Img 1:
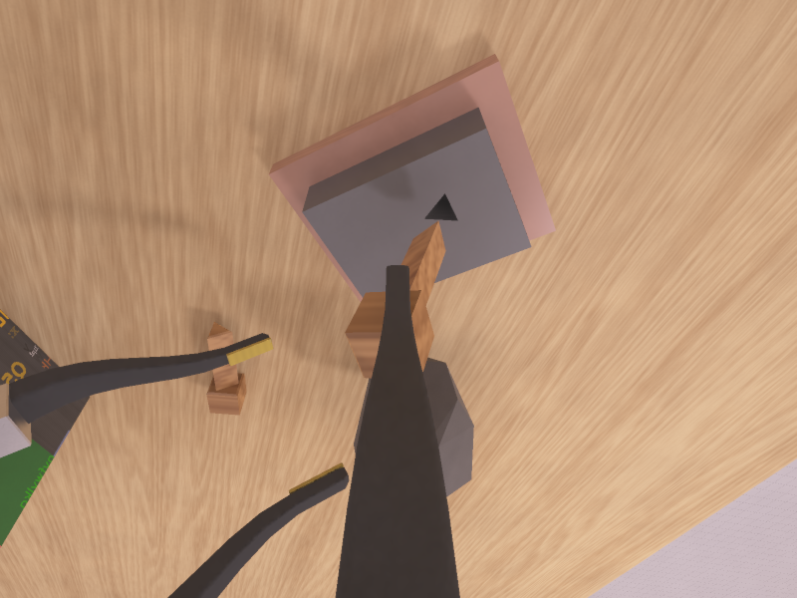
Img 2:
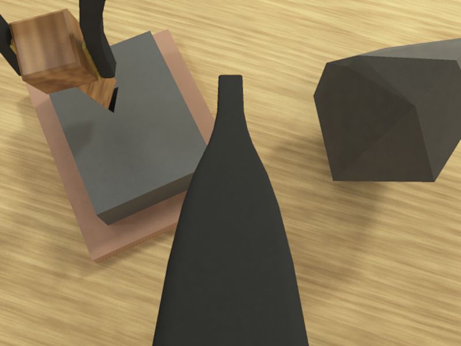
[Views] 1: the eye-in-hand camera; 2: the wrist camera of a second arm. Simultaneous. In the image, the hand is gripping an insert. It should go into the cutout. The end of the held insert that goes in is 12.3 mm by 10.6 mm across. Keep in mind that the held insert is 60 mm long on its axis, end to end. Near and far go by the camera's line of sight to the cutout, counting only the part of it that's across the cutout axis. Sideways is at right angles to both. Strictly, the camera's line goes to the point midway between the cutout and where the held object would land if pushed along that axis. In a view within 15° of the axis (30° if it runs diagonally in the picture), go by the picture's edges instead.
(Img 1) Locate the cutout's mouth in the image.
[442, 211]
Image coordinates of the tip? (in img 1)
[432, 235]
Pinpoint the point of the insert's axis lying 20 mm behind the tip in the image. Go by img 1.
[419, 268]
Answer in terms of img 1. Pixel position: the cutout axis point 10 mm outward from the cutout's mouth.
[444, 226]
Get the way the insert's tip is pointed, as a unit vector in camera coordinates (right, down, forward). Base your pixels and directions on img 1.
[0.27, -0.61, 0.74]
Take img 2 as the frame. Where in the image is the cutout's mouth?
[107, 99]
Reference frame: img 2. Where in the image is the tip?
[104, 93]
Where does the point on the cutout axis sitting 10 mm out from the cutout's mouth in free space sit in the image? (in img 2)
[101, 87]
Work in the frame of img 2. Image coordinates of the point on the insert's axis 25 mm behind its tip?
[84, 76]
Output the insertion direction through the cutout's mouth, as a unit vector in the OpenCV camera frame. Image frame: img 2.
[-0.02, 0.32, 0.95]
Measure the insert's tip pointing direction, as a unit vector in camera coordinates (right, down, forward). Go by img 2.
[0.00, 0.05, 1.00]
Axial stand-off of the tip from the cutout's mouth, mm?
12.9 mm
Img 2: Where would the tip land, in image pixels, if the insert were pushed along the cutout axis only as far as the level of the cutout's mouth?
[111, 107]
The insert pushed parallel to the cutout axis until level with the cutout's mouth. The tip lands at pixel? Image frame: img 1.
[431, 216]
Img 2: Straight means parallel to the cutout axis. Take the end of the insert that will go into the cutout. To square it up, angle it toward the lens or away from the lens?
Toward the lens
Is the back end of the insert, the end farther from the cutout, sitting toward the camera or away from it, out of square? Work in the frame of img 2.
Toward the camera
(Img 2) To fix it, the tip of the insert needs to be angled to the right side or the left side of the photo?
It needs to be angled to the left side.
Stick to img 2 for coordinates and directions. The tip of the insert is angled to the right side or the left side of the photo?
It is angled to the right side.
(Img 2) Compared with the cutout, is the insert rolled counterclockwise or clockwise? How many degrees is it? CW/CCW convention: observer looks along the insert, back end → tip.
11 degrees clockwise
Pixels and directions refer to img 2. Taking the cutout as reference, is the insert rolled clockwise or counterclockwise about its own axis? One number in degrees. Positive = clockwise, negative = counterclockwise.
11
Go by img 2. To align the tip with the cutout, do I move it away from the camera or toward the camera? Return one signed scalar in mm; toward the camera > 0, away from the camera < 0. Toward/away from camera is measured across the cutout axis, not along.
-4.6
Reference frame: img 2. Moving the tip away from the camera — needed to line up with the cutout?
Yes
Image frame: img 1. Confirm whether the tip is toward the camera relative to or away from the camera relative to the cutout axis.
Away
